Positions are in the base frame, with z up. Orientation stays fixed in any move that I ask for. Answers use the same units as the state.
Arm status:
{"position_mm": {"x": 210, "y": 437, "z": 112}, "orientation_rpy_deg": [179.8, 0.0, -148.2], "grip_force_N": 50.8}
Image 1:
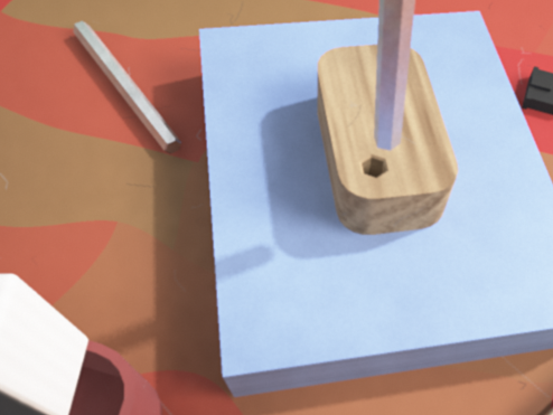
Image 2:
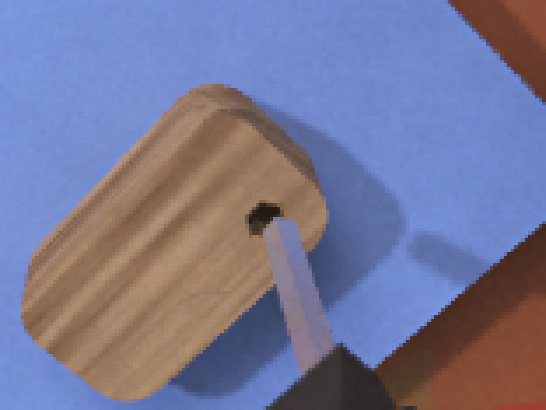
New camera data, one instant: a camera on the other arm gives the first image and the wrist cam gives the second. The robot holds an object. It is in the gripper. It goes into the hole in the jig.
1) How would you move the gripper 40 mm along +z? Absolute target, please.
{"x": 210, "y": 437, "z": 152}
